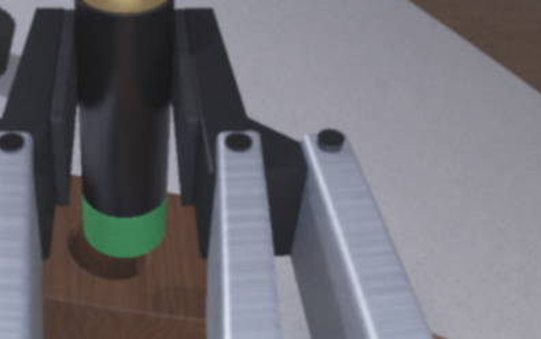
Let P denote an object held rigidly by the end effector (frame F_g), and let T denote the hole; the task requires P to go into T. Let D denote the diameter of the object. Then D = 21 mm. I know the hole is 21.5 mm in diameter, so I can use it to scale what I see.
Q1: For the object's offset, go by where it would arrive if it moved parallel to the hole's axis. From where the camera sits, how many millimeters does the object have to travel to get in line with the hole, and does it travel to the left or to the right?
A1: 2.0 mm, to the left
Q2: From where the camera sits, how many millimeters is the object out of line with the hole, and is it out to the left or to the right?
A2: 2.0 mm, to the right
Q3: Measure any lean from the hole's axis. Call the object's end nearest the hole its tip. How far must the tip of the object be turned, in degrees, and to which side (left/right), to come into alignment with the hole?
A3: 13 degrees, left
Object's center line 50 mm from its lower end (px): (124, 69)
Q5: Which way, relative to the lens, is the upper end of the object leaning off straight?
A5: Toward the lens
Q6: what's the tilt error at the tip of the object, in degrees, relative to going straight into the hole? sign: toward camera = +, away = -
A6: -7°
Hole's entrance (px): (109, 248)
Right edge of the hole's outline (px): (147, 260)
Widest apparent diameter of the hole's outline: 78 px
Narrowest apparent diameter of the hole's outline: 51 px
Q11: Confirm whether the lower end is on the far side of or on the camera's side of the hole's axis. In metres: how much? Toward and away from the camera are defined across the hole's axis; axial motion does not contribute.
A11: Camera's side, 0.0065 m
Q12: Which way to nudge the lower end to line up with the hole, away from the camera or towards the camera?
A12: Away
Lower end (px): (124, 228)
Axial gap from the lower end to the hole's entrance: 0.0146 m
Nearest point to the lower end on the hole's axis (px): (122, 211)
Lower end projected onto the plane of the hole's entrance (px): (111, 266)
